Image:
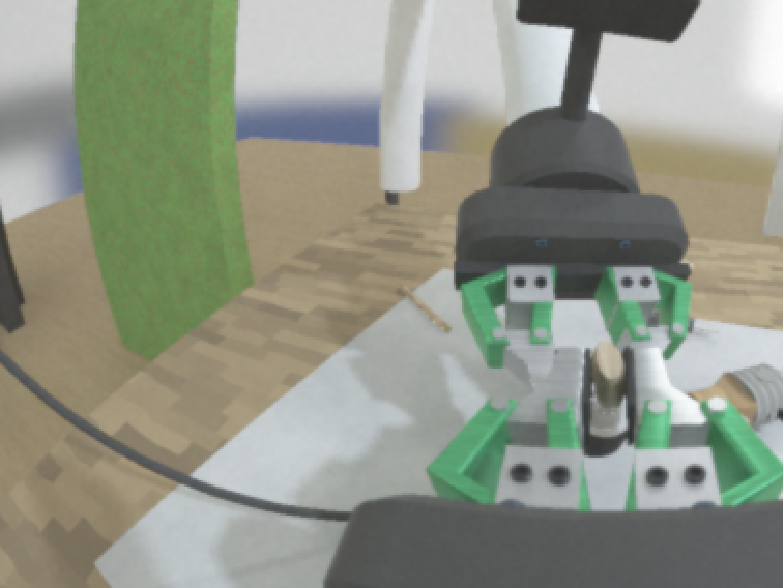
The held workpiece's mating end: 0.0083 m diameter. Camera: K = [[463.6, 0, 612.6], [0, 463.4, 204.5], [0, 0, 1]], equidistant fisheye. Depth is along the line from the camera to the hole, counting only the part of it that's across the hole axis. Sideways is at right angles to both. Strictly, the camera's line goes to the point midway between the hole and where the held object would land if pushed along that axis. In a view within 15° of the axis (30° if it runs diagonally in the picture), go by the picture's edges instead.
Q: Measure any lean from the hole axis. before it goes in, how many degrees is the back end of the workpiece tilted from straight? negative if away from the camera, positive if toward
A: +6°
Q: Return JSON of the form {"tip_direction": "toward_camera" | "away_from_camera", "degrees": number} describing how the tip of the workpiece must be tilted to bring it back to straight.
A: {"tip_direction": "toward_camera", "degrees": 6}
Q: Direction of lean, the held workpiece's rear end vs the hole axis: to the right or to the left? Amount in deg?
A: left, 10 degrees
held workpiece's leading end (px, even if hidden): (608, 397)
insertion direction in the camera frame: [-0.21, 0.76, 0.61]
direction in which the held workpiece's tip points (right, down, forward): [-0.01, 0.76, 0.65]
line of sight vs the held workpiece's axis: 26 degrees
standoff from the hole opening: 3 mm
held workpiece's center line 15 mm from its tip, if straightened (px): (618, 375)
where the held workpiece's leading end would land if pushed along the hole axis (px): (606, 400)
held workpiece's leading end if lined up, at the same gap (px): (608, 396)
